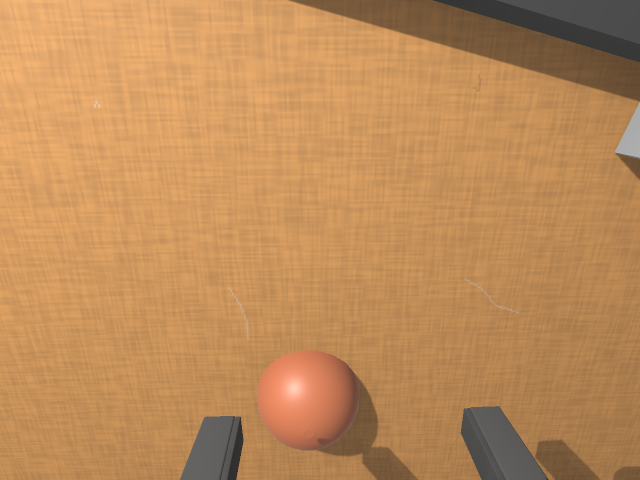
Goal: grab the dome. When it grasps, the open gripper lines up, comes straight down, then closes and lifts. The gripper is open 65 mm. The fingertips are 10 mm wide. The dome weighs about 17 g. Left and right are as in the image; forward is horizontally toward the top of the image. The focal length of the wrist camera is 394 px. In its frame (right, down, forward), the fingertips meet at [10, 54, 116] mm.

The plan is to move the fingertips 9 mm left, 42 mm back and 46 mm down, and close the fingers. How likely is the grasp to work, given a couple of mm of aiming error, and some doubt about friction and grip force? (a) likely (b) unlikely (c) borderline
c
